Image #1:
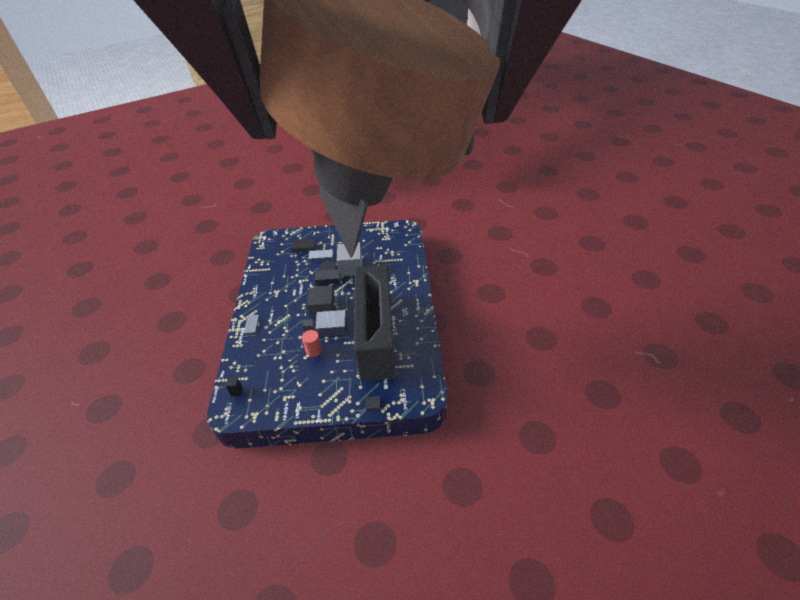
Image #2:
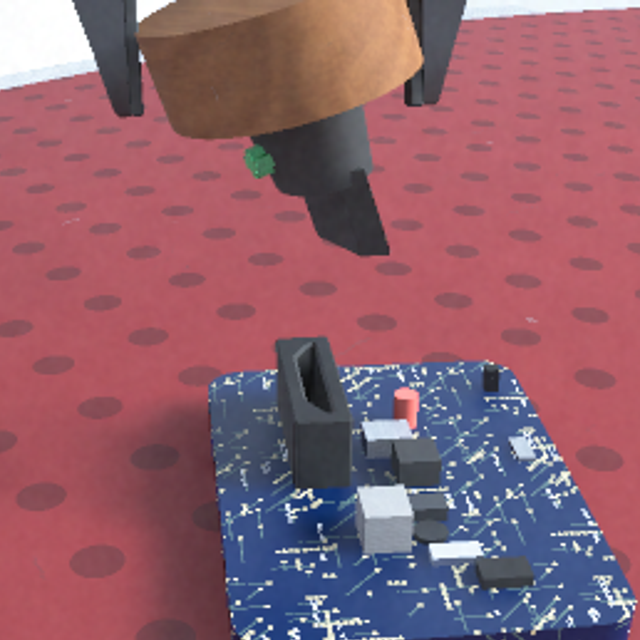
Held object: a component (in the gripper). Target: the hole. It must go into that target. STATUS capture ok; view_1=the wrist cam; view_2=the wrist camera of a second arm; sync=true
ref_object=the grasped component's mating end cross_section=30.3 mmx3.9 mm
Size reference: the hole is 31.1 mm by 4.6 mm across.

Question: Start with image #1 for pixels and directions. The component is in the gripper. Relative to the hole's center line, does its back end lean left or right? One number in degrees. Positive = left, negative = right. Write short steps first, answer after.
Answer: Tip at (340, 223)
50 mm back along its center line: (380, 36)
If it were straight, that would be at (308, 27)
The difference has a component of 70.8 px right
At about 4.75 px/mm, that's 70.8 / 4.75 = 14.9 mm
Its back end leans asin(14.9 / 50) = 17° that way, so its tip points left
Final answer: -17
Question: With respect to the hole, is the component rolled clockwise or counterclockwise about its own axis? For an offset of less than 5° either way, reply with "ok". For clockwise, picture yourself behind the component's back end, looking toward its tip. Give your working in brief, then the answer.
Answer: Across its tip, its midline runs from (333, 224) to (346, 223)
Matched to the hole, that would run from (333, 222) to (346, 224)
So it's rolled about 20° counterclockwise
Final answer: counterclockwise
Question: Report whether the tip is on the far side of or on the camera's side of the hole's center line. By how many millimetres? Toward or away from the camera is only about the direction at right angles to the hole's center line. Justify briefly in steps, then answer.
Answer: Image #1: tip at (340, 223), hole at (372, 303)
Image #2: tip at (346, 242), hole at (312, 376)
Let g be the gap along the axis, d the offset away from image #1's camera, and s the offset to the right in image #1
s ≈ -6.4 mm
In image #1 it looks 23.6 mm out along the axis: 0.71 g + 0.71 d + 0.02 s = 23.6
In image #2 it looks 26.9 mm out along the axis: 0.88 g - 0.46 d - 0.1 s = 26.9
Solving: g = 31.1 mm, d = 2.4 mm
Final answer: 2.4 mm to the far side
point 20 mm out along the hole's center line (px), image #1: (366, 256)
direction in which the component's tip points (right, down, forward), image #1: [-0.26, 0.68, 0.68]
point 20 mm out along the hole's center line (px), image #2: (312, 290)
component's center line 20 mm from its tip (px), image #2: (315, 151)
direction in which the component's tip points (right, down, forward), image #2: [0.34, 0.75, 0.57]
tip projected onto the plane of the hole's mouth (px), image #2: (344, 378)
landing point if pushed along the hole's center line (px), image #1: (352, 300)
